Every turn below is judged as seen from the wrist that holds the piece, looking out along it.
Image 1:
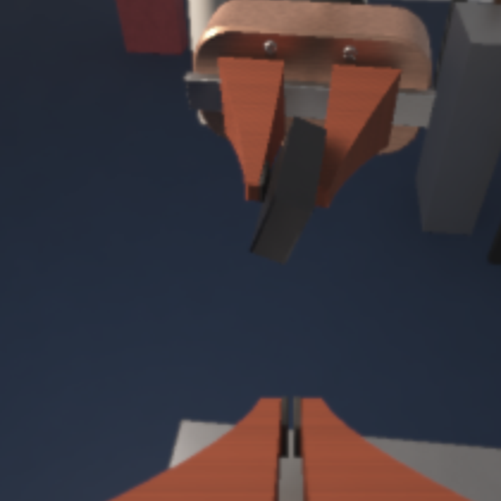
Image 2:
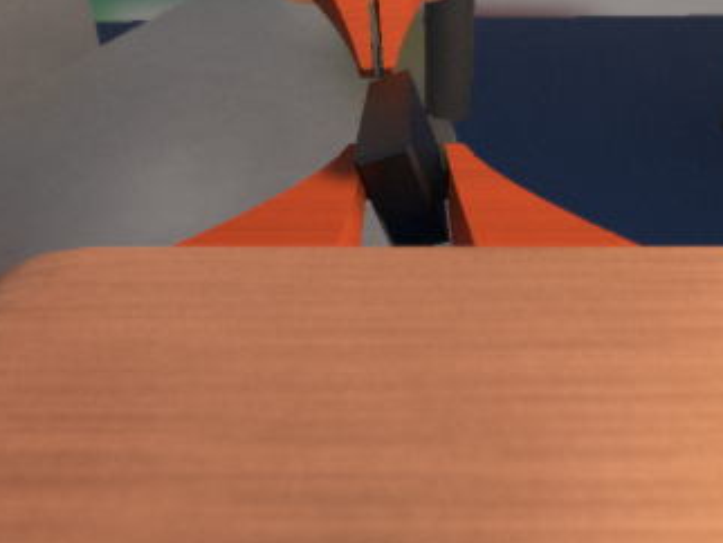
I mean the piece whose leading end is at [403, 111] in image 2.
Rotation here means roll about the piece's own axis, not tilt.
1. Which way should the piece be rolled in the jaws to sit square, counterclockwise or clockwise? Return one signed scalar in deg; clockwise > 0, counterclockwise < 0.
20.0
